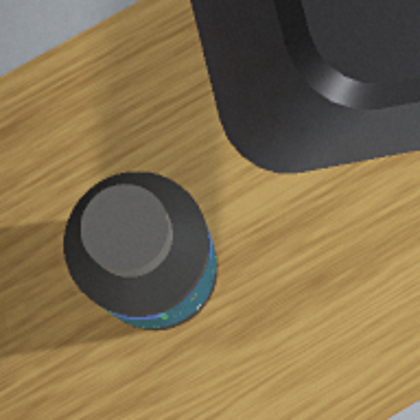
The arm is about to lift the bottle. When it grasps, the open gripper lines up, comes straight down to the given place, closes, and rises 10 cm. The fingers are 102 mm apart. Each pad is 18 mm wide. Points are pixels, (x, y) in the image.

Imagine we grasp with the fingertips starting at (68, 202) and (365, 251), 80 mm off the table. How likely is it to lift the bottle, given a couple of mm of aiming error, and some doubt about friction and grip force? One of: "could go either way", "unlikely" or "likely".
could go either way
